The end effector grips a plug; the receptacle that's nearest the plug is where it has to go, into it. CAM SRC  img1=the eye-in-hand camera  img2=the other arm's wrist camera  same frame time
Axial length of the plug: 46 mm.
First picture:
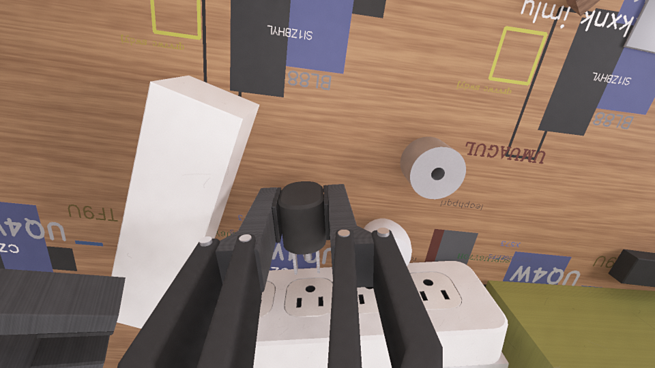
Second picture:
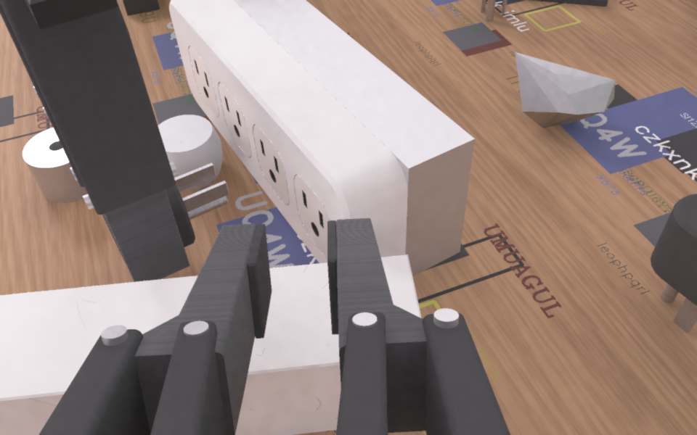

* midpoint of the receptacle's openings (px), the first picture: [310, 295]
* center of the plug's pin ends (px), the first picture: [307, 265]
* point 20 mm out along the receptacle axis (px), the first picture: [307, 268]
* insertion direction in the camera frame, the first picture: [0.04, 0.92, 0.39]
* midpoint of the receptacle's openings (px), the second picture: [270, 165]
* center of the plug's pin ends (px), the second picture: [223, 187]
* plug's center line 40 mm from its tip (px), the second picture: [127, 228]
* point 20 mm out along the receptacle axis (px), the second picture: [226, 183]
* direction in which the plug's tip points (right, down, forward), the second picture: [0.85, -0.41, 0.33]
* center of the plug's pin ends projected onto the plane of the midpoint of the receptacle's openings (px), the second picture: [271, 167]
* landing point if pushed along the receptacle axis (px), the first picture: [310, 294]

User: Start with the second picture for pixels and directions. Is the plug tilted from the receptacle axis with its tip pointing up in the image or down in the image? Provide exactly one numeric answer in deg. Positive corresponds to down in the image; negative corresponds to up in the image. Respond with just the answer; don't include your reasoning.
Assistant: -1

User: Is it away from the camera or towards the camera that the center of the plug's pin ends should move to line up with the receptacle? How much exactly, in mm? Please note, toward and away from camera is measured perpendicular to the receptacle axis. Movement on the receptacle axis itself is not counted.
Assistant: towards, 1 mm
